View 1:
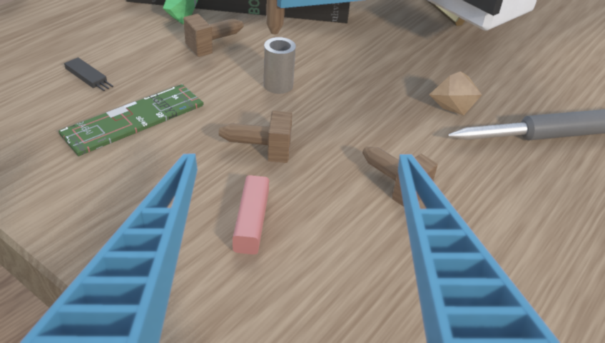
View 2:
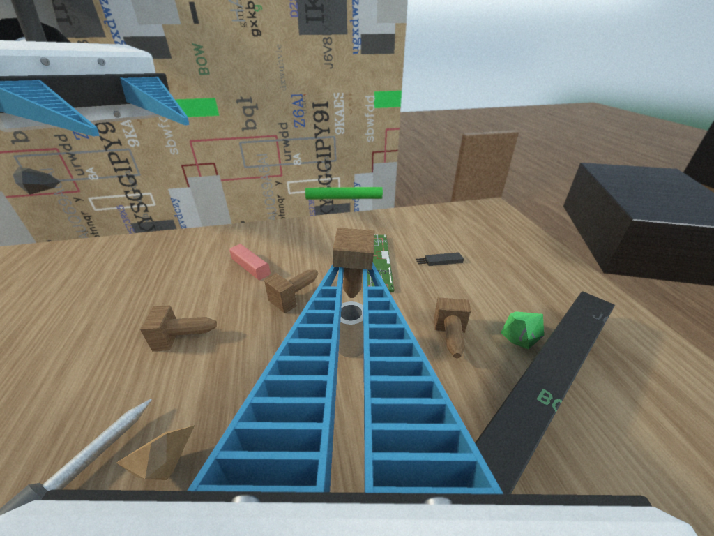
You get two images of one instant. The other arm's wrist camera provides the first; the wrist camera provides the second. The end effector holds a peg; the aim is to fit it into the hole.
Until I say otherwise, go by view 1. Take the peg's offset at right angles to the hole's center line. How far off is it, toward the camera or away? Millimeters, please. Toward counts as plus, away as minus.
+1.8 mm
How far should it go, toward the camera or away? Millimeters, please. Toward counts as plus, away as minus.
-1.8 mm
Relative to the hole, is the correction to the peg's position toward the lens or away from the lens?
Away from the lens
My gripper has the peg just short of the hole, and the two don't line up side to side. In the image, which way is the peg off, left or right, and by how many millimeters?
Left, 3.1 mm
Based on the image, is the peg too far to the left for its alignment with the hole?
Yes
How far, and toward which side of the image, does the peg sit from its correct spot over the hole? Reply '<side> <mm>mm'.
left 3.1mm
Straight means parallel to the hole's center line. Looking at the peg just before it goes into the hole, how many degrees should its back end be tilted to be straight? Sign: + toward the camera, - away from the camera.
+4°
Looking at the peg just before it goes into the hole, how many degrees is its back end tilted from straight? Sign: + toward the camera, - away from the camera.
-4°
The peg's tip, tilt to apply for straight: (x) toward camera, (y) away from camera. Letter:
y
